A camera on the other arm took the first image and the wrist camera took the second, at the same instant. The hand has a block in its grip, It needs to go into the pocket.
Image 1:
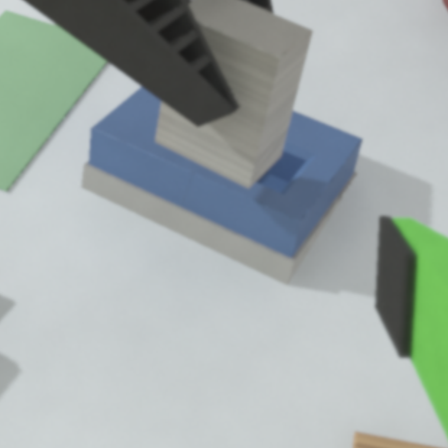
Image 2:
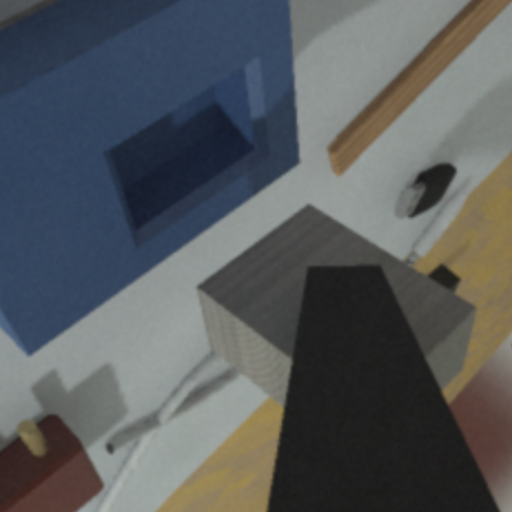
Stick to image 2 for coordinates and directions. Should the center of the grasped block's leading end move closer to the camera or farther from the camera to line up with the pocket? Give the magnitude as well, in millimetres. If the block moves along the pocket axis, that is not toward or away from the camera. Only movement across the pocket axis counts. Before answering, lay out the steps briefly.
Image 2: leading end at (258, 275), pocket at (196, 154)
Image 1: leading end at (218, 150), pocket at (249, 151)
Let g be the gap along the axis, d the offset away from image 2's camera, and s the offset downward in image 2
s ≈ 11.3 mm
In image 2 it looks 22.5 mm out along the axis: 0.76 g + 0.65 d - 0.04 s = 22.5
In image 1 it looks -1.1 mm out along the axis: 0.8 g - 0.59 d - 0.09 s = -1.1
Solving: g = 13.9 mm, d = 19.0 mm
So: 19.0 mm closer
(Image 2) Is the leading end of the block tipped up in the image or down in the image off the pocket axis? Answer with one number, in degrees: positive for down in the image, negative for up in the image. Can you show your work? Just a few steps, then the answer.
Leading end at (258, 275)
10 mm back along its center line: (294, 301)
If it were straight, that would be at (293, 302)
The difference has a component of 1.8 px up in the image
At about 5.25 px/mm, that's 1.8 / 5.25 = 0.3 mm
Its tail end leans asin(0.3 / 10) = 2° that way, so its leading end points down in the image
So: 2
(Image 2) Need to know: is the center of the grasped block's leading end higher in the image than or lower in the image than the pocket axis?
lower
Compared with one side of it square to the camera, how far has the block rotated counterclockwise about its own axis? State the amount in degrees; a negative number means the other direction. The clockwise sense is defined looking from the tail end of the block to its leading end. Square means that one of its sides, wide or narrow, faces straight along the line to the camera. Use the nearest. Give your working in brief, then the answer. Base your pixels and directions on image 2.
Across its leading end, its midline runs from (202, 318) to (309, 236)
Square to the camera, that would run from (215, 335) to (301, 214)
So it's rolled about 30° clockwise
So: -30
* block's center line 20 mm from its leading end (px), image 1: (230, 88)
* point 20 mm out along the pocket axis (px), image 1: (259, 95)
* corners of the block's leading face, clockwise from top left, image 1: (154, 142), (190, 114), (280, 157), (248, 189)
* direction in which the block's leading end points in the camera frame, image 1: [-0.15, 0.80, 0.58]
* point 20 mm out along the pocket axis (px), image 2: (272, 208)
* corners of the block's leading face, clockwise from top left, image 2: (195, 285), (307, 202), (310, 266), (209, 347)
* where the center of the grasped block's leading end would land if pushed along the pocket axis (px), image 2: (212, 239)
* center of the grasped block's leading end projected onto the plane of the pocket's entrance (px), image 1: (211, 189)
